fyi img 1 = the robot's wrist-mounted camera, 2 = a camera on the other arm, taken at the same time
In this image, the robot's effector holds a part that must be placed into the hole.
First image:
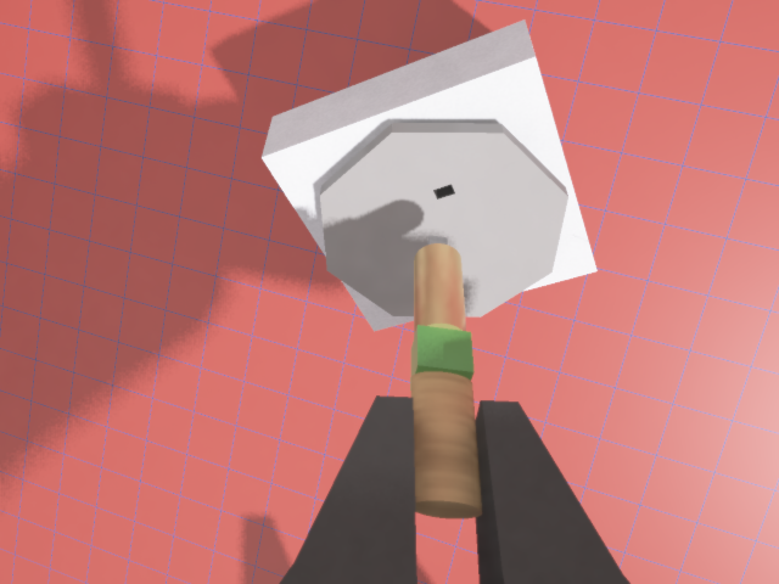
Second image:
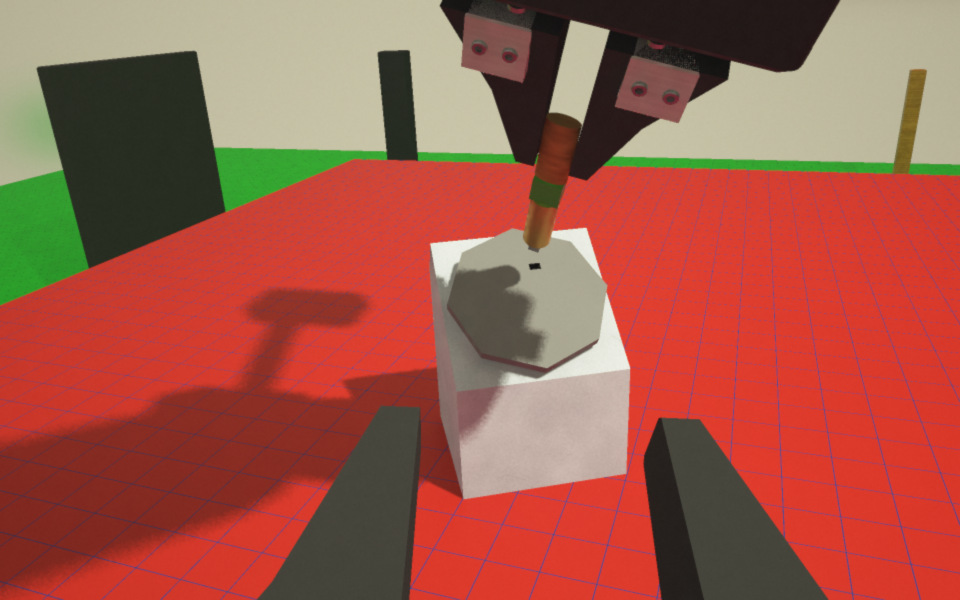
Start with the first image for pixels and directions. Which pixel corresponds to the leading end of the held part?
(437, 240)

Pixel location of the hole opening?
(444, 191)

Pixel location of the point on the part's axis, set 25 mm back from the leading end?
(439, 320)

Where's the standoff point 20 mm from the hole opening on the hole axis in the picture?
(447, 247)

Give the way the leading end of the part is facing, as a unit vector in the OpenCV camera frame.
[0.03, -0.69, 0.72]

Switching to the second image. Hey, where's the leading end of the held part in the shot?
(534, 248)

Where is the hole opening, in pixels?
(534, 266)

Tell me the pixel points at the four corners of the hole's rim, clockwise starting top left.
(528, 263), (539, 262), (541, 268), (530, 270)

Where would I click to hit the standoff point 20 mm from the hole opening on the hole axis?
(542, 236)

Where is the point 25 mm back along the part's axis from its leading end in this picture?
(543, 206)

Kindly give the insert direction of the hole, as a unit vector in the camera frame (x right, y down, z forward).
[-0.08, 0.52, 0.85]

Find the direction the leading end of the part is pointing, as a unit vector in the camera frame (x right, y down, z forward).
[-0.08, 0.53, 0.84]

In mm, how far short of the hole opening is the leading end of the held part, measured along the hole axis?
15 mm

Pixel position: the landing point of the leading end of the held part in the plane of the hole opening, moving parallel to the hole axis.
(528, 270)

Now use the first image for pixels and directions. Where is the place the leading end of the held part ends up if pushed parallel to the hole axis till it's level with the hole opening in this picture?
(435, 200)

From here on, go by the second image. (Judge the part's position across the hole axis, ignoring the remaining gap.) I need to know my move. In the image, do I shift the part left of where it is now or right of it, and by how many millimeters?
Right of it, 2 mm

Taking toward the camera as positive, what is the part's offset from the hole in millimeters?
3 mm

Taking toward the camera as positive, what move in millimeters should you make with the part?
-3 mm

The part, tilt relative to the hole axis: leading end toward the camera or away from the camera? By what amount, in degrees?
1° toward

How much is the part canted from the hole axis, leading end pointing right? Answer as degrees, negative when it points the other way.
0

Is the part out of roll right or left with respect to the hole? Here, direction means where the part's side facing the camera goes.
Left

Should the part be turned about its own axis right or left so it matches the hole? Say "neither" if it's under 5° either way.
Right

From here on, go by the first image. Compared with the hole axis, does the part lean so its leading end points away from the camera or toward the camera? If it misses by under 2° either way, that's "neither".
neither
